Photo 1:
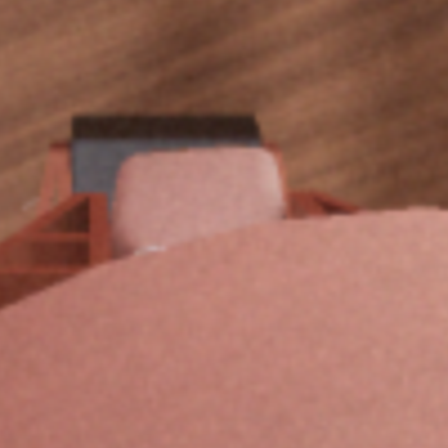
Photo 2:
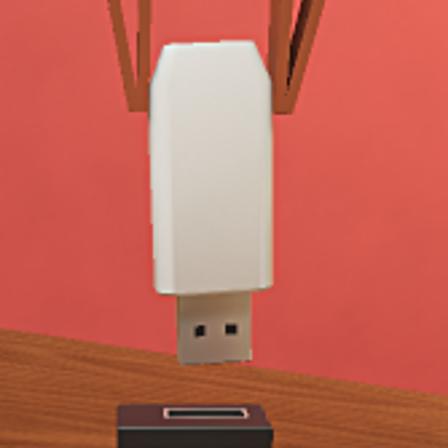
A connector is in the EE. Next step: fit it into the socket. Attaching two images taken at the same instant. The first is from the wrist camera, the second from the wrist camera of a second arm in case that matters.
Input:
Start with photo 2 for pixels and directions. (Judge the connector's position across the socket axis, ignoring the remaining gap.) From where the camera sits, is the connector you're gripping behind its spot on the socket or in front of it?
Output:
Behind

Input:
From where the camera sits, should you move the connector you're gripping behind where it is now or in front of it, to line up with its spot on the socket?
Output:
In front

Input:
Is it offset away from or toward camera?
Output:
Away

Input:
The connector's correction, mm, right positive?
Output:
-1 mm

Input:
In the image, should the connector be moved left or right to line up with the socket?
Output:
Left

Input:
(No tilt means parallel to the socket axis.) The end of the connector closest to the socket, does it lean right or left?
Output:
It leans right.
